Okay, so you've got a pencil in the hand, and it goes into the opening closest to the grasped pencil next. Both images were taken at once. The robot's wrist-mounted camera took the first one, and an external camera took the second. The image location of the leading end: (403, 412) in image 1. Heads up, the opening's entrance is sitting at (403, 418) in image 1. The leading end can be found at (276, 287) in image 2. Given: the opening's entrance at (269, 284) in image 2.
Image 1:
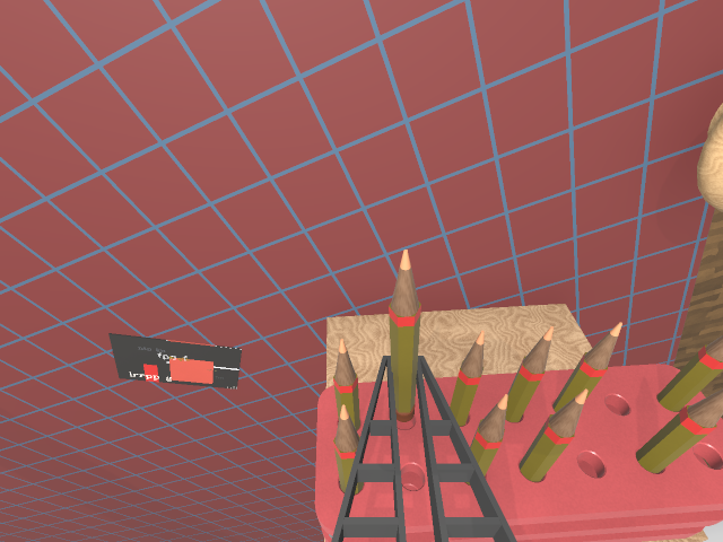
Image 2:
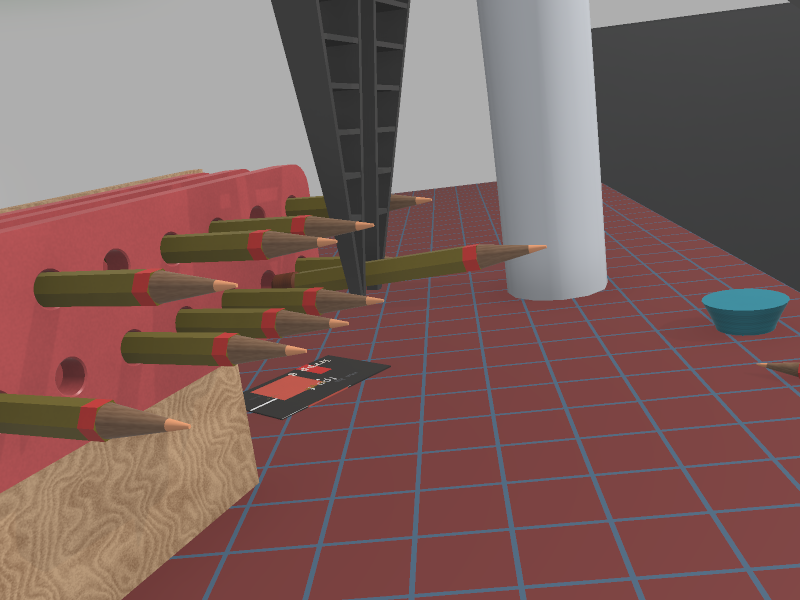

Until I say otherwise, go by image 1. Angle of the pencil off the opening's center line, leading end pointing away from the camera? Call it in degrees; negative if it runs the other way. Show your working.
If it were straight, the pencil would be seen about 28° from end-on
It's seen about 21° from end-on
Its tail end leans 28 - 21 = 7° toward the camera, so its leading end points away from the camera
Answer: +7
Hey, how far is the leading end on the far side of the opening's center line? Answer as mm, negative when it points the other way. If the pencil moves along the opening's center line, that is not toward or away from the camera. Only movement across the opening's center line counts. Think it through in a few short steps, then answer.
Image 1: leading end at (403, 412), opening at (403, 418)
Image 2: leading end at (276, 287), opening at (269, 284)
Let g be the gap along the axis, d the offset away from image 1's camera, and s the offset to the right in image 1
s ≈ -0.4 mm
In image 1 it looks 2.2 mm out along the axis: 0.45 g + 0.89 d = 2.2
In image 2 it looks 2.5 mm out along the axis: 0.83 g + 0.01 d - 0.56 s = 2.5
Solving: g = 2.7 mm, d = 1.1 mm
Answer: +1.1
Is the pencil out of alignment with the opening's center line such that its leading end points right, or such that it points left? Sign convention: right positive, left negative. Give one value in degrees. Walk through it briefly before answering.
Leading end at (403, 412)
50 mm back along its center line: (404, 348)
If it were straight, that would be at (411, 334)
The difference has a component of 5.6 px left
At about 3.25 px/mm, that's 5.6 / 3.25 = 1.7 mm
Its tail end leans asin(1.7 / 50) = 2° that way, so its leading end points right
Answer: +2
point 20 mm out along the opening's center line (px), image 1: (406, 392)
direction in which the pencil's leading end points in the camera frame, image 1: [0.08, 0.66, 0.75]
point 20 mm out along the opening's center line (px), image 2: (320, 283)
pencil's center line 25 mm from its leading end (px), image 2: (341, 277)
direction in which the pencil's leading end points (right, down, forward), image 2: [-0.91, 0.12, 0.39]
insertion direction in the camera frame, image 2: [-0.91, 0.01, 0.42]
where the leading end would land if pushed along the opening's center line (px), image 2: (269, 287)
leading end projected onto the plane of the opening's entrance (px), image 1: (403, 415)
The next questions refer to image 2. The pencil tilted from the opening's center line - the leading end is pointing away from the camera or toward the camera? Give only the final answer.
toward
